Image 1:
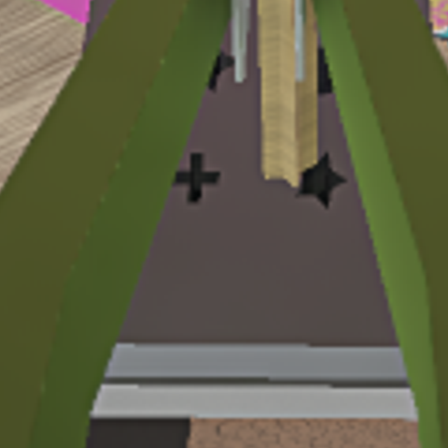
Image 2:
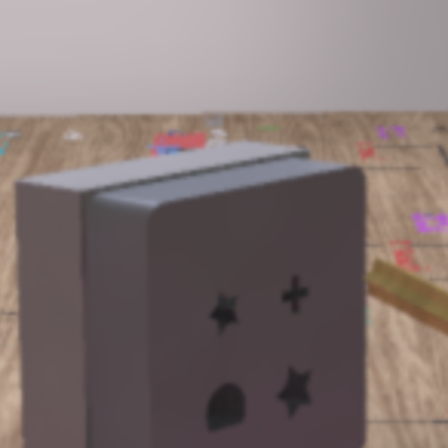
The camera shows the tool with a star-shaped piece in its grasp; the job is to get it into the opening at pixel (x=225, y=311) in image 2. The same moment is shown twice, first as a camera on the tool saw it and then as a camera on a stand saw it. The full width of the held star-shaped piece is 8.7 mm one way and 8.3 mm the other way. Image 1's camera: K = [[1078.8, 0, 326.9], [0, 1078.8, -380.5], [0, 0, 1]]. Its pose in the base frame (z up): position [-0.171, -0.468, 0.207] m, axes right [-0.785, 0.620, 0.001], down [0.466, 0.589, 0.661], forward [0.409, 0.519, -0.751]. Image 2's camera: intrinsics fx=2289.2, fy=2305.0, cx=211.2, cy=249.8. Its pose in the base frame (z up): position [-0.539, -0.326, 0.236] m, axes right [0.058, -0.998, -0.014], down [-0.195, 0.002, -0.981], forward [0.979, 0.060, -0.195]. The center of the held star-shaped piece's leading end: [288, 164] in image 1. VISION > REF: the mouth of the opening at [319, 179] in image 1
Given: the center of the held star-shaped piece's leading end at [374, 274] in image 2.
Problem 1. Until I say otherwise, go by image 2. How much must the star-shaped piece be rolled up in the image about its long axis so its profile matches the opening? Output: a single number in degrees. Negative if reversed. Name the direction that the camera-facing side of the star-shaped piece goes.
0
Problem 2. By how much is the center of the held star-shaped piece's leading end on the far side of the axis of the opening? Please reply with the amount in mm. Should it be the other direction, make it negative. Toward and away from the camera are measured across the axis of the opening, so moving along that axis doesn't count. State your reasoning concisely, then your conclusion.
Image 2: tip at [374, 274], opening at [225, 311]
Image 1: tip at [288, 164], opening at [319, 179]
Let g be the gap along the axis, d the offset away from image 2's camera, and s the offset downward in image 2
s ≈ -14.1 mm
In image 2 it looks 30.1 mm out along the axis: 0.74 g + 0.67 d + 0.01 s = 30.1
In image 1 it looks -5.1 mm across the axis (right is positive): -0.98 d + 0.2 s = -5.1
Solving: g = 38.8 mm, d = 2.3 mm
=> +2.3
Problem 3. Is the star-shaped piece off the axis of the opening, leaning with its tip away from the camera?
no
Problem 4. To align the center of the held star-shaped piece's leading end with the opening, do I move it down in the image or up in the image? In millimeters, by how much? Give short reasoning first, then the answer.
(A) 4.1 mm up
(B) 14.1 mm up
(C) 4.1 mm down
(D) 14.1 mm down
Tip at [374, 274], opening at [225, 311]
Gap along the axis ≈ 38.9 mm
Pushed straight in, it lands at [243, 251]
Its miss has a component of 62.8 px up in the image
Scale that way ≈ 4.44 px/mm
Offset = 62.8 / 4.44 = 14.1 mm
=> D
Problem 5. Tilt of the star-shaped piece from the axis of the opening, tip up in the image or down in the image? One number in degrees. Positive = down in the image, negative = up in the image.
-15
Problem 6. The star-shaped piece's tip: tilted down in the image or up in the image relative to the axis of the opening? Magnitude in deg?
up, 15 degrees
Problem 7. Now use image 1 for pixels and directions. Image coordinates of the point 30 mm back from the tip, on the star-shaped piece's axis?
[285, 25]
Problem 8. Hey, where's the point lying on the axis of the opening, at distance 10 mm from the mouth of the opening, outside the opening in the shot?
[321, 157]
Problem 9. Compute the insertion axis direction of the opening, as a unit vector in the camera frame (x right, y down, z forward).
[-0.04, 0.75, 0.66]
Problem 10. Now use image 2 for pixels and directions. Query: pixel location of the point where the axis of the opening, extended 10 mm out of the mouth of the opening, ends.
[257, 318]
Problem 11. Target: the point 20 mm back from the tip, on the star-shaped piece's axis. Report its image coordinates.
[447, 311]
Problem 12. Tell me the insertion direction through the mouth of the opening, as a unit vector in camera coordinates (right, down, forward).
[-0.72, -0.13, 0.68]
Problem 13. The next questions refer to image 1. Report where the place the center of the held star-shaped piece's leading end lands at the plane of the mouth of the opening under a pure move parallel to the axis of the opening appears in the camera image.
[285, 252]
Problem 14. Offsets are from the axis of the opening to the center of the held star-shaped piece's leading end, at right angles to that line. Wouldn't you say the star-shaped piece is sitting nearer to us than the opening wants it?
Yes
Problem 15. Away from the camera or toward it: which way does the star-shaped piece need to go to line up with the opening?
away
